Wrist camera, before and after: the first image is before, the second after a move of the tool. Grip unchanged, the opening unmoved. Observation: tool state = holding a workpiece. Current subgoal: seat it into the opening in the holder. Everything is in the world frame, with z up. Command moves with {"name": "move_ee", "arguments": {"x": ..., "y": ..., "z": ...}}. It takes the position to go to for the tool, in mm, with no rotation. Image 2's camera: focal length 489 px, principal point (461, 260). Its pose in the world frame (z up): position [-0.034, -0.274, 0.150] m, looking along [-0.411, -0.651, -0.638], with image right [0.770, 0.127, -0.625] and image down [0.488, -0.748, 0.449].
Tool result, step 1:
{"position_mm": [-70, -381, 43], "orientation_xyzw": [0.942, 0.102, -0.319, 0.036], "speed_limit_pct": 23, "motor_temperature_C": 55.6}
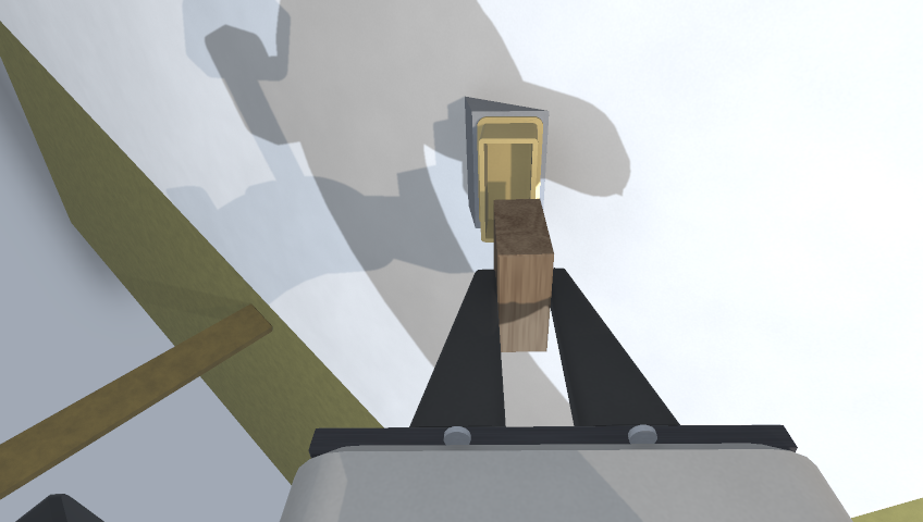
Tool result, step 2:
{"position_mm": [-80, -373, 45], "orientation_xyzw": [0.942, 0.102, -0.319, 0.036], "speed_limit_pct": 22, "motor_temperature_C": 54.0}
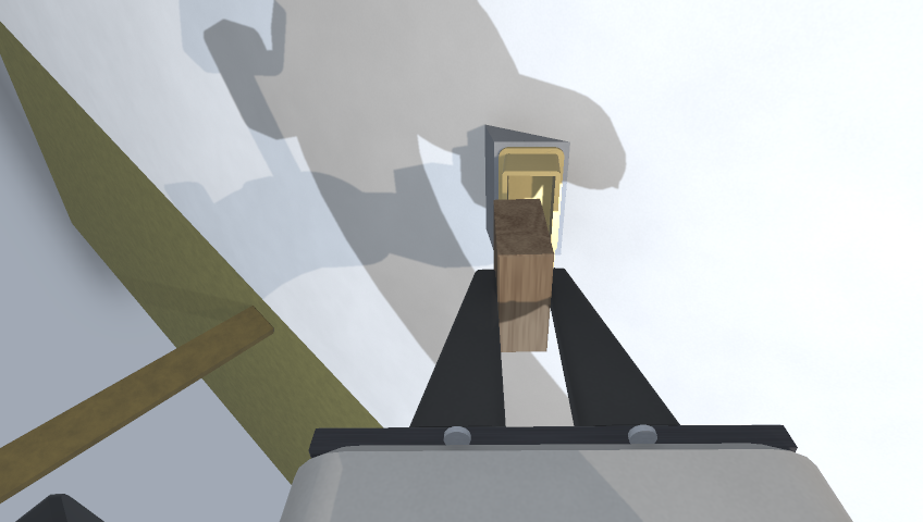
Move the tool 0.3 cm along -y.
{"name": "move_ee", "arguments": {"x": -80, "y": -376, "z": 45}}
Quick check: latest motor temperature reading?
54.0 C
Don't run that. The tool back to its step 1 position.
{"name": "move_ee", "arguments": {"x": -70, "y": -381, "z": 43}}
